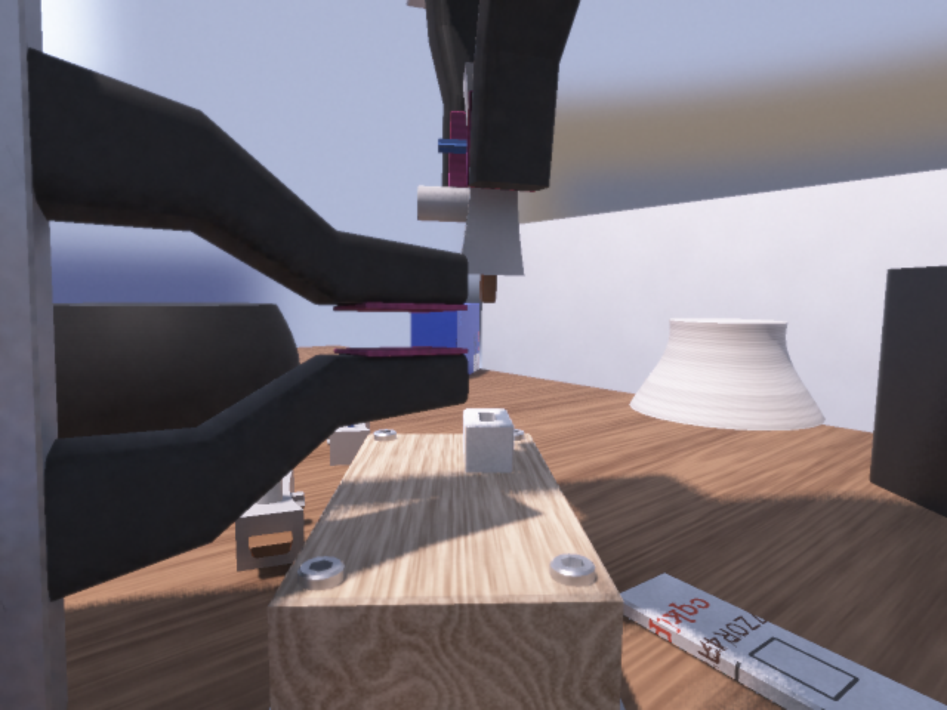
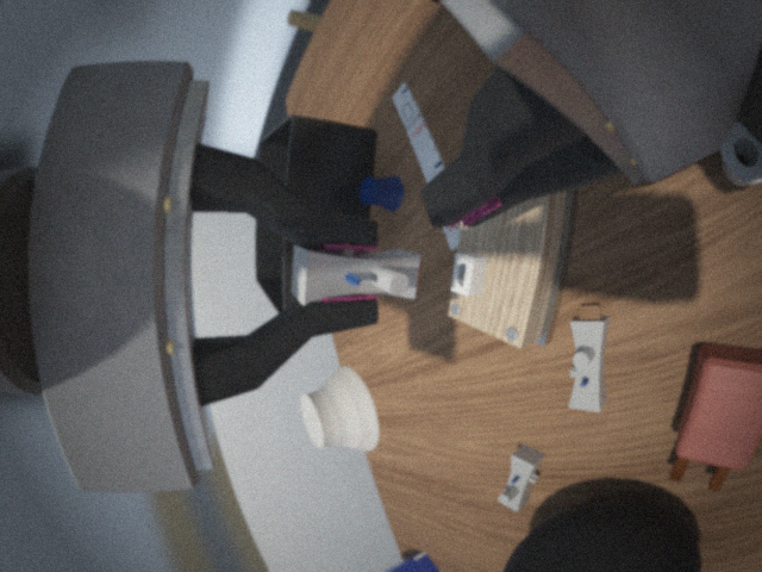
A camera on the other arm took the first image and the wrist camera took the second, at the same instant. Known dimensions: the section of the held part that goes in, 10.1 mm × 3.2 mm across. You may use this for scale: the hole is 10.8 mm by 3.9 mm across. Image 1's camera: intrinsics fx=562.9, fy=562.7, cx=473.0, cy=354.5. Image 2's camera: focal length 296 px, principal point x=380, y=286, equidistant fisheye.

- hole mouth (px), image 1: x=487, y=416
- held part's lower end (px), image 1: x=487, y=301
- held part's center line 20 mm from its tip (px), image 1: x=491, y=208
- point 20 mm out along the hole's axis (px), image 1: x=488, y=329
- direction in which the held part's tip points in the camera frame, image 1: [-0.04, 0.99, 0.16]
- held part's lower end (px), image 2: x=418, y=273
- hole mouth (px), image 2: x=461, y=274
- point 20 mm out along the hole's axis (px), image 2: x=429, y=277
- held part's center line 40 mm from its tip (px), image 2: x=318, y=273
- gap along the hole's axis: 26 mm
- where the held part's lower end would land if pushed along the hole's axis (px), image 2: x=463, y=269
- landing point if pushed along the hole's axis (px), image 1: x=486, y=418
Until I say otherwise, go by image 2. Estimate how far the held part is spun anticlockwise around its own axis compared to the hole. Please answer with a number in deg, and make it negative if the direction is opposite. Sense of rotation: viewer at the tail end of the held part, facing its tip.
+1
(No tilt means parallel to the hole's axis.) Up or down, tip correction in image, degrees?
Up 3°
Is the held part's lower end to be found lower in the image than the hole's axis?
no
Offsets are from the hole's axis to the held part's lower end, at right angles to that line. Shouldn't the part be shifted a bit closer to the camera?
No
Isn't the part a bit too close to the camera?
Yes
